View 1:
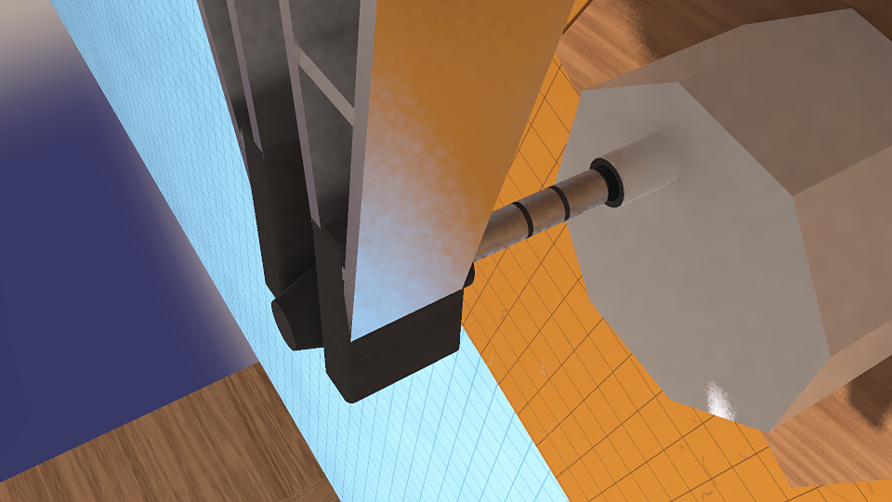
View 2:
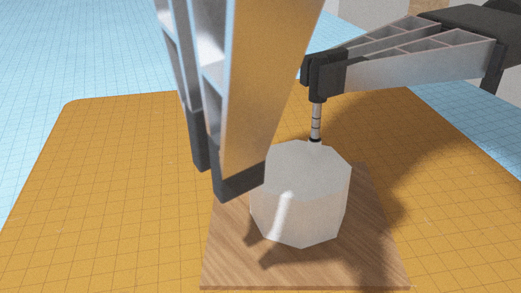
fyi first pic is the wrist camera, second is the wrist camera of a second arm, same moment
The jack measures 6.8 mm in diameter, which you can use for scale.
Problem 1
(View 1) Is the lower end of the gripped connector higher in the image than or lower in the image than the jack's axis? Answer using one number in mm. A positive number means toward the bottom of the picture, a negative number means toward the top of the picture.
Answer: -0.2
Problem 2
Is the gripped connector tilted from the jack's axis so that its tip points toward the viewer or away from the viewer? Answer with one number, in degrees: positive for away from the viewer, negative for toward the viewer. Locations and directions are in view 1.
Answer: 0
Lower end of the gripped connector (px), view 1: (600, 184)
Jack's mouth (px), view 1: (606, 183)
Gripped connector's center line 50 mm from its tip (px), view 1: (342, 299)
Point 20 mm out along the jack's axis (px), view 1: (511, 226)
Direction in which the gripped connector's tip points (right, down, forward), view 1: [0.84, -0.37, 0.38]
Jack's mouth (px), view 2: (314, 139)
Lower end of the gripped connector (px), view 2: (315, 137)
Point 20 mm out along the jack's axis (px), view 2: (316, 114)
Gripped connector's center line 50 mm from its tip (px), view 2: (319, 71)
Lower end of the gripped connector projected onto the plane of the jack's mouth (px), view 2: (314, 139)
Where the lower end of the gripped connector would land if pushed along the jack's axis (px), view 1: (606, 182)
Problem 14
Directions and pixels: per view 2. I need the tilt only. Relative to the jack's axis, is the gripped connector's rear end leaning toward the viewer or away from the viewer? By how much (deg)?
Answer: Away, 1°
